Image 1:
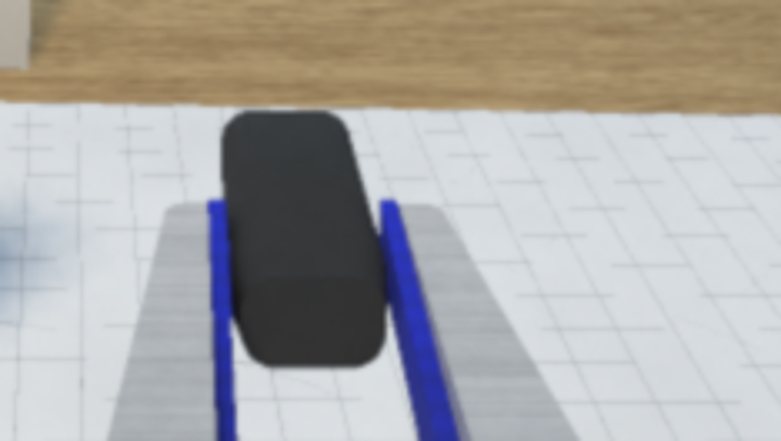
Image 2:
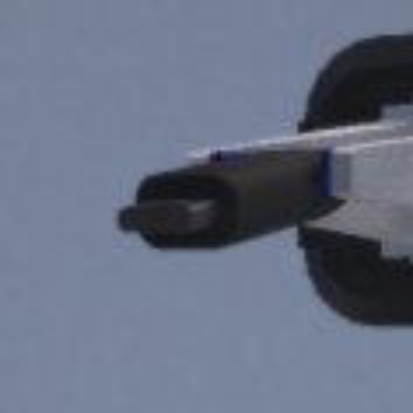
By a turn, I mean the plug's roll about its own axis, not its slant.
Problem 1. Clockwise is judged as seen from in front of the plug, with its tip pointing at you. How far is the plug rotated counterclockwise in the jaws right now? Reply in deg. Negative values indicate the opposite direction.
0
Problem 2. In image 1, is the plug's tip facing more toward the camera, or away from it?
away
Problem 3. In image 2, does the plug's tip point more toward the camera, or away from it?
toward
